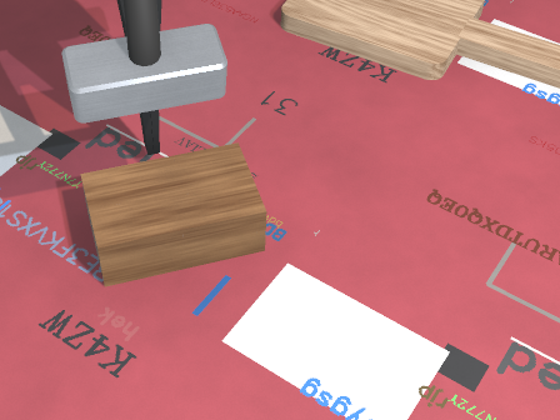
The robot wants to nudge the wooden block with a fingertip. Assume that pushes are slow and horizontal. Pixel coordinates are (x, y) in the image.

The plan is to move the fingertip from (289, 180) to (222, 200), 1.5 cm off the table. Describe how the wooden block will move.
It slides along with almost no turn.
